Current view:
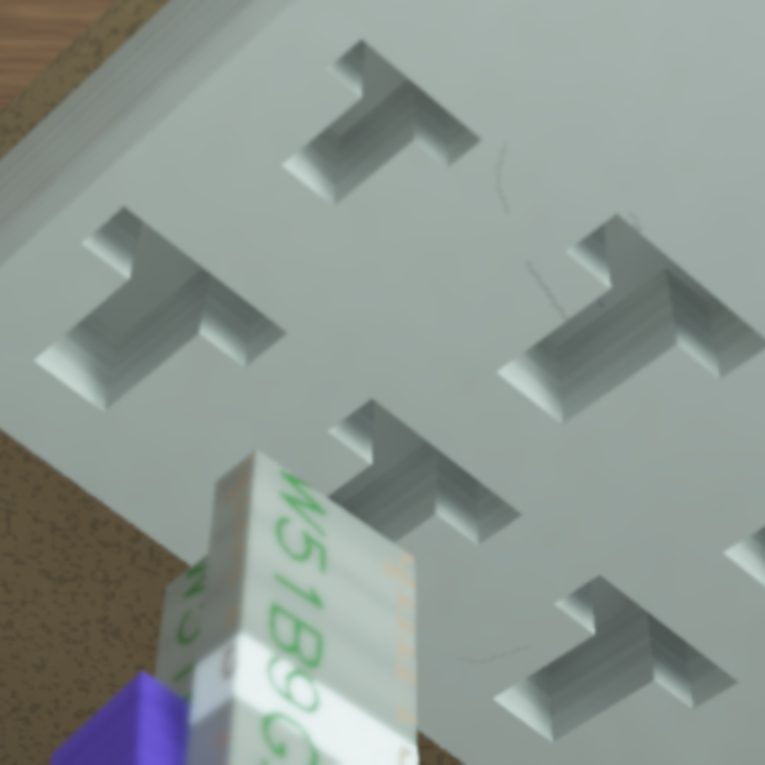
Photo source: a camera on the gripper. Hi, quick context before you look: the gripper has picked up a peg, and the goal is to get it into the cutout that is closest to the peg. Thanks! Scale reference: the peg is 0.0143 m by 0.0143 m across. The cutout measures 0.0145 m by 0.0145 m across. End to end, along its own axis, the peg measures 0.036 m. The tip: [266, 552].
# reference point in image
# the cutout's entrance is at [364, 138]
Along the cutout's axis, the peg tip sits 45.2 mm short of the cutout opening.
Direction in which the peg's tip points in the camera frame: [0.08, -0.51, 0.86]
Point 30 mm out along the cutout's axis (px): [348, 366]
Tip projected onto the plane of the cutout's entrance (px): [309, 171]
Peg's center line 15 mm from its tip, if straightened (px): [246, 734]
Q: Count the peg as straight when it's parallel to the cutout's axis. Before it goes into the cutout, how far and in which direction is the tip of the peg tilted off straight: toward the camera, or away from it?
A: 2° toward the camera
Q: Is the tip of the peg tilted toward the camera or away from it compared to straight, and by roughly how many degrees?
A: Toward the camera, 2°
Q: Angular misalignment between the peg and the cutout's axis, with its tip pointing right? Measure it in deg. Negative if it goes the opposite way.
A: -2
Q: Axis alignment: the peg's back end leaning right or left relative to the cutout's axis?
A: Right
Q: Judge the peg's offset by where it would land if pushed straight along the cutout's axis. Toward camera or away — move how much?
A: 4.1 mm toward the camera.
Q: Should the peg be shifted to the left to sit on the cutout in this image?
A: No
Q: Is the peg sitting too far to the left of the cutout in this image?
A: Yes
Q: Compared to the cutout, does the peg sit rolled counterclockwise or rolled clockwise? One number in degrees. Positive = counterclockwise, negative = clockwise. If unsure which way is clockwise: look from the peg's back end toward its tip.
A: 1
